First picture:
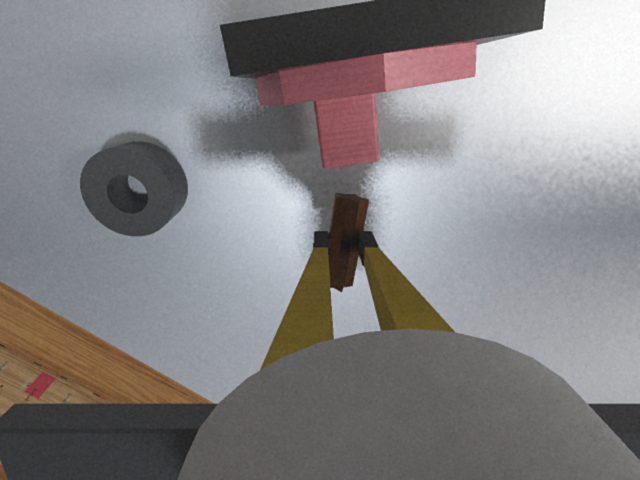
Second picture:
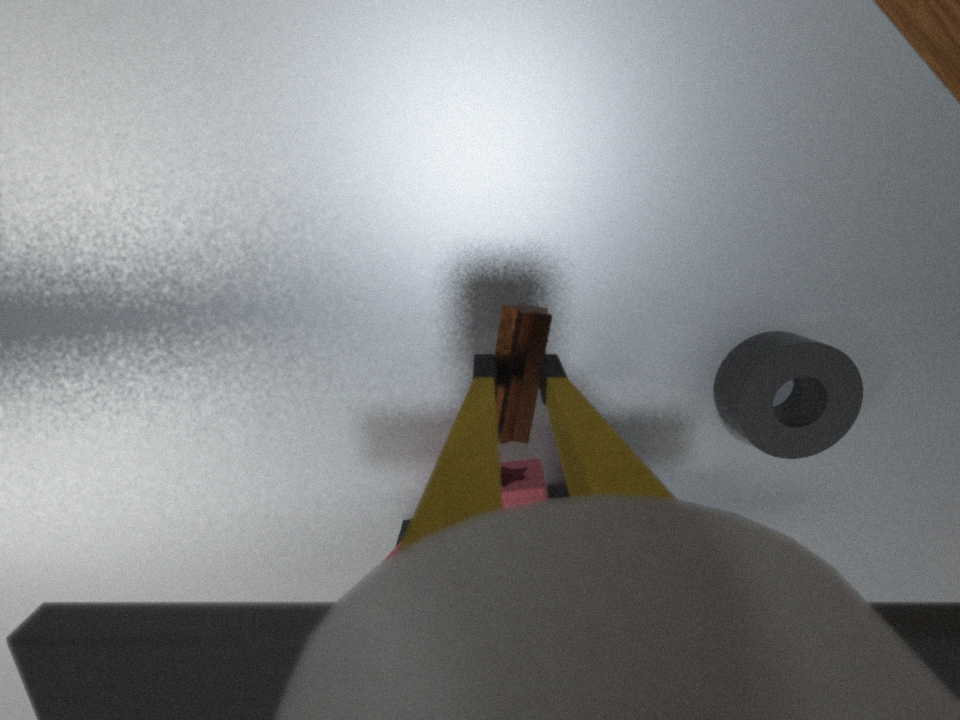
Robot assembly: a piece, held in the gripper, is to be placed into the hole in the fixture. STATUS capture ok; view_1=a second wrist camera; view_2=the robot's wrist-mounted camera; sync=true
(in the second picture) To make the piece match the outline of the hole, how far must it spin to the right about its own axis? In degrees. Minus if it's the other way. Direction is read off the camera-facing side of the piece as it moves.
-1

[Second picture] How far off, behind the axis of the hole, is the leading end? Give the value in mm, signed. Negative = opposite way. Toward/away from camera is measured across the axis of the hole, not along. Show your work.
The second picture: leading end at (507, 434), hole at (510, 475)
The first picture: leading end at (350, 196), hole at (349, 160)
Let g be the gap along the axis, d the offset away from the second picture's camera, and s the offset to the right in the second picture
s ≈ 0.9 mm
In the second picture it looks 13.4 mm out along the axis: 0.89 g + 0.45 d = 13.4
In the first picture it looks 15.9 mm out along the axis: 0.98 g - 0.2 d + 0.01 s = 15.9
Solving: g = 15.9 mm, d = -1.6 mm
Final answer: -1.6

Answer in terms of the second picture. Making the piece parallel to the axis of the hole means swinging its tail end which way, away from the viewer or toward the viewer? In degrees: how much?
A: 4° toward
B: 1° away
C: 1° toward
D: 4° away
D

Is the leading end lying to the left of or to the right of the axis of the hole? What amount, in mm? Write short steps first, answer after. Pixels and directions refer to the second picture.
Leading end at (507, 434), hole at (510, 475)
Gap along the axis ≈ 15.9 mm
Pushed straight in, it lands at (513, 477)
Its miss has a component of 2.7 px to the right
Scale that way ≈ 2.89 px/mm
Offset = 2.7 / 2.89 = 0.9 mm
Final answer: right, 0.9 mm

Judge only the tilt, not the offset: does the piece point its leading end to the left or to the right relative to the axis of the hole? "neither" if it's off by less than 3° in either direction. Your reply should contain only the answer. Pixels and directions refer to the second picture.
left

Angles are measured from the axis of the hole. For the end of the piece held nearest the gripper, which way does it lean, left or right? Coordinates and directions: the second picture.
right
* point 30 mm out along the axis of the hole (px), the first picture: (355, 224)
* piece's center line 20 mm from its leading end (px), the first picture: (343, 238)
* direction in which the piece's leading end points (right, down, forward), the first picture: [0.14, -0.93, -0.34]
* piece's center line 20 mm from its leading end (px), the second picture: (516, 379)
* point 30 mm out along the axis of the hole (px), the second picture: (499, 393)
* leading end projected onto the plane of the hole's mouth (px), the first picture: (347, 161)

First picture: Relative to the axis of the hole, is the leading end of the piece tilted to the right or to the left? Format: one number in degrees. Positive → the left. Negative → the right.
-16

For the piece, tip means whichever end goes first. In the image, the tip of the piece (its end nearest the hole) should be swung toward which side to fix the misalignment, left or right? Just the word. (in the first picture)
left
